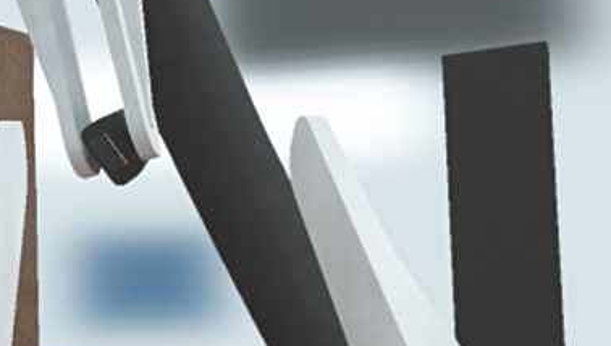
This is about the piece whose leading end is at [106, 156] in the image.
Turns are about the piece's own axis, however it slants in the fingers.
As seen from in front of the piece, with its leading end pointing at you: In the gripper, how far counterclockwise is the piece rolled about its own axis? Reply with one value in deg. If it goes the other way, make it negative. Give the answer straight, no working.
20
